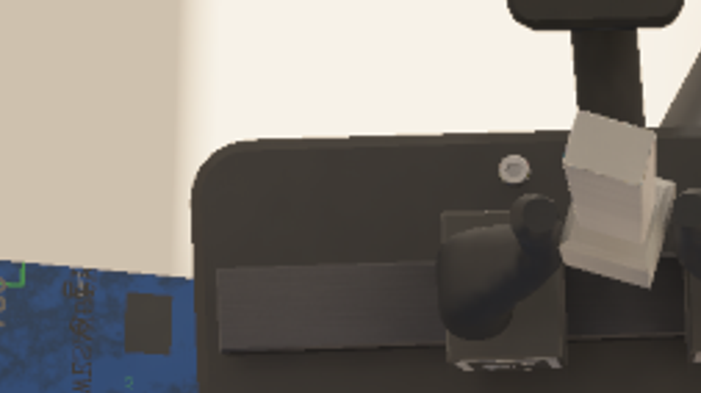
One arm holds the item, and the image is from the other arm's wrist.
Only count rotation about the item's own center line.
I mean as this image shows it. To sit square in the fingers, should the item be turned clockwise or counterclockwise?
Counterclockwise

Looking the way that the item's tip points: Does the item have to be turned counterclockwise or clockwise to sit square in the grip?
Clockwise

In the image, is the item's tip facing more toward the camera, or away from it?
Toward

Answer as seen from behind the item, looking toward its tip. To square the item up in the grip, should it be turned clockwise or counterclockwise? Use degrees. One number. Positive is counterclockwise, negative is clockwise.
-18
